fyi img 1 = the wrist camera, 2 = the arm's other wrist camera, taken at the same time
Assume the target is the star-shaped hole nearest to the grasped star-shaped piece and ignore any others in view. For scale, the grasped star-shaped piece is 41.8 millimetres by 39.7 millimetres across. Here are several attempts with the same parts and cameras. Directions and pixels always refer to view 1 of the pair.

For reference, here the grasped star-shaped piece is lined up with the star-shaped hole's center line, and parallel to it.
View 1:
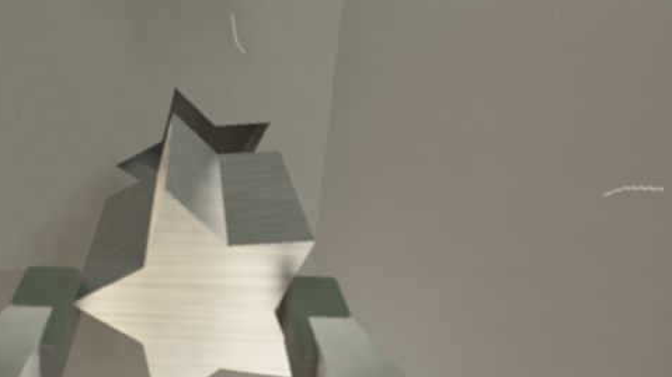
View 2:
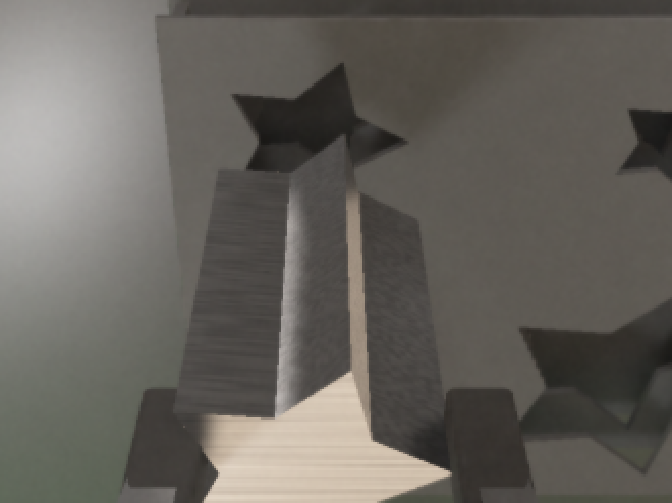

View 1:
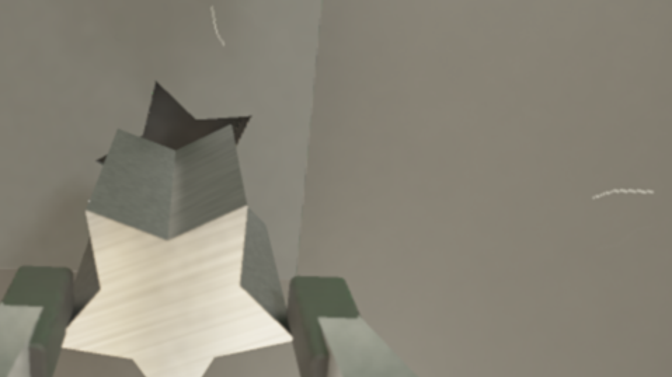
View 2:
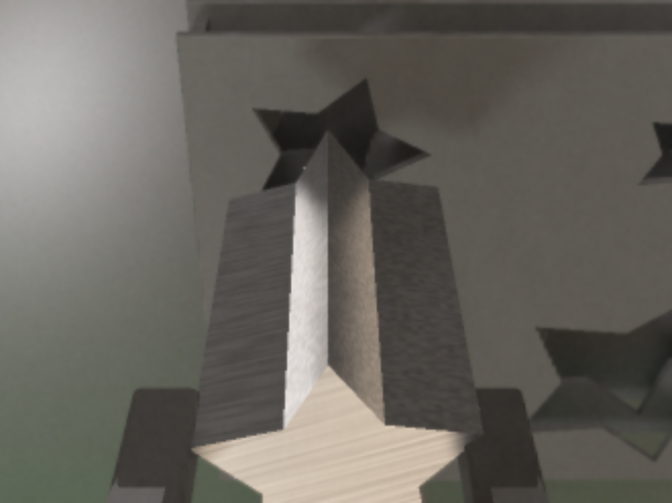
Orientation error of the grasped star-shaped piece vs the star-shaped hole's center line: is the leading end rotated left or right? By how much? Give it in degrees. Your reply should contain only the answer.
0°
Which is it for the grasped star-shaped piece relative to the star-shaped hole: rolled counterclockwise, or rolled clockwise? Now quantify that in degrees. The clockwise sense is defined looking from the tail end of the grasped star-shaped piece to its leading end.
22° counterclockwise
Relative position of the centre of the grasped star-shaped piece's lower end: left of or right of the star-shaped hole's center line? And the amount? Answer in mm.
0.2 mm left
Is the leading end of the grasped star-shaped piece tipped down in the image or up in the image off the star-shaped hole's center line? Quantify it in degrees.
4° up
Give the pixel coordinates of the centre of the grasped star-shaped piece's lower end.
(177,200)
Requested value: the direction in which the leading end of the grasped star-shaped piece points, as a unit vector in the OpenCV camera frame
[0.03, -0.41, 0.91]

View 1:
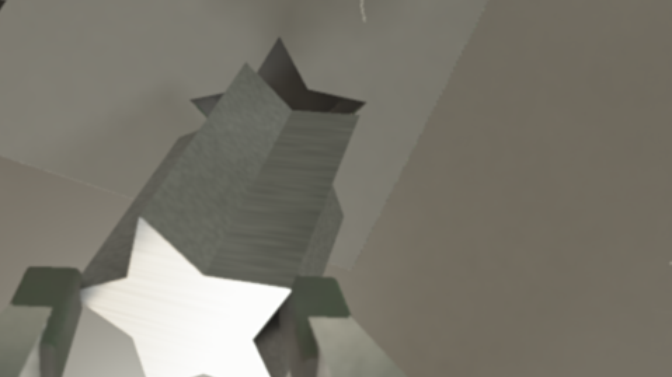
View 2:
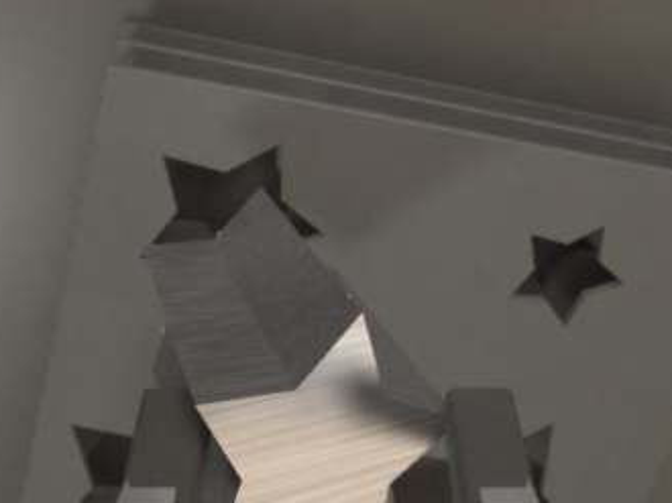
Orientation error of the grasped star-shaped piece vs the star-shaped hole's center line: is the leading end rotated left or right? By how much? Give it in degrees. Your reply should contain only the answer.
13° right
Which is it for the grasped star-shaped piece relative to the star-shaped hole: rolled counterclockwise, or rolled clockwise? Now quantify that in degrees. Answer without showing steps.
15° counterclockwise
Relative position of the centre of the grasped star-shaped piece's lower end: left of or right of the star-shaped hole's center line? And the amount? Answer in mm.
0.4 mm left
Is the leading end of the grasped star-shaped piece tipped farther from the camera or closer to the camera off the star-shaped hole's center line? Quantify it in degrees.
10° closer
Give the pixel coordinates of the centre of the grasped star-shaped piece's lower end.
(271,153)
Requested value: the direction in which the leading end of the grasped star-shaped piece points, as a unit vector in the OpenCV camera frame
[0.36, -0.62, 0.69]

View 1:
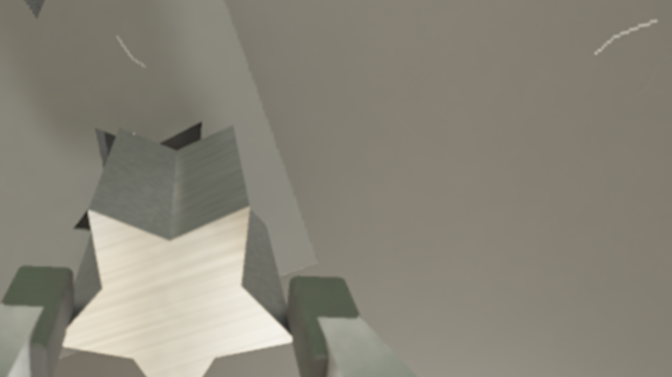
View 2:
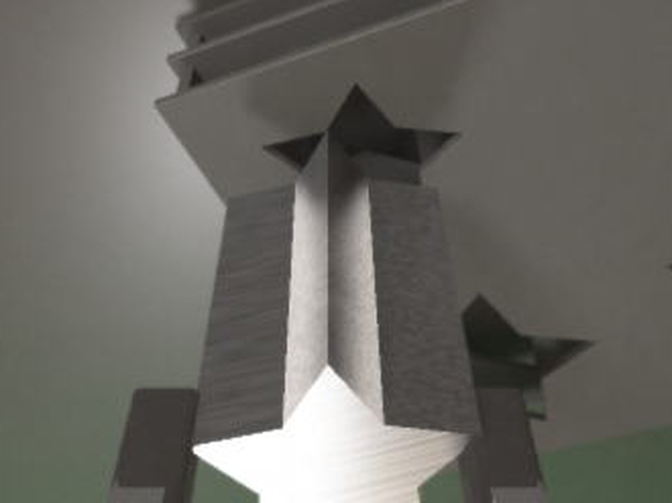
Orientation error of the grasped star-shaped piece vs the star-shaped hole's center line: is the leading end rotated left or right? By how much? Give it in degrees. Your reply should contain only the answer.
1° right
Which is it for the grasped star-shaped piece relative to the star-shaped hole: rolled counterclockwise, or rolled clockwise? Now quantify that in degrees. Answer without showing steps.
2° clockwise
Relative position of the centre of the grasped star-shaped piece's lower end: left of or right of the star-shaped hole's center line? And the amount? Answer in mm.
6.3 mm right
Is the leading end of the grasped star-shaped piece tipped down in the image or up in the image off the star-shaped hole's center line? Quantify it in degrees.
8° up
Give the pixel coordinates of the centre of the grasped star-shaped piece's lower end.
(178,200)
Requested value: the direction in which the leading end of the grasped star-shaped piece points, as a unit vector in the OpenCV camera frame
[0.03, -0.41, 0.91]
